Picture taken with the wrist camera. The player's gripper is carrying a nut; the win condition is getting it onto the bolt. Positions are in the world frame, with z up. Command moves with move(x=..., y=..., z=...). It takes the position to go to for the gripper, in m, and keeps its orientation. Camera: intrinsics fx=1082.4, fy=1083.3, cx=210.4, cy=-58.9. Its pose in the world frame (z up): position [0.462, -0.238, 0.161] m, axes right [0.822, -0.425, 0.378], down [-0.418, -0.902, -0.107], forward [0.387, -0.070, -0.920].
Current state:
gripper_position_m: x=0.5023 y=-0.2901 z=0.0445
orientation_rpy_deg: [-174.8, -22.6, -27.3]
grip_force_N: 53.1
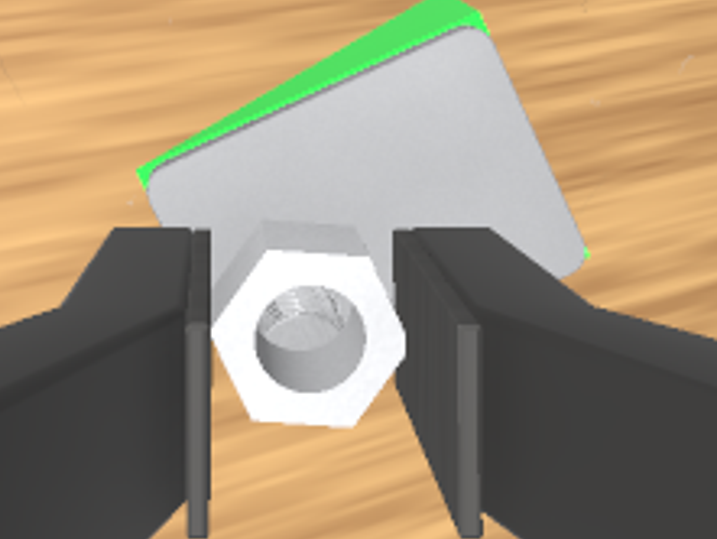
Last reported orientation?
[-174.8, -22.6, -27.3]
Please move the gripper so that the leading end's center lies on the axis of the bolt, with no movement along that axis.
move(x=0.4997, y=-0.2980, z=0.0433)
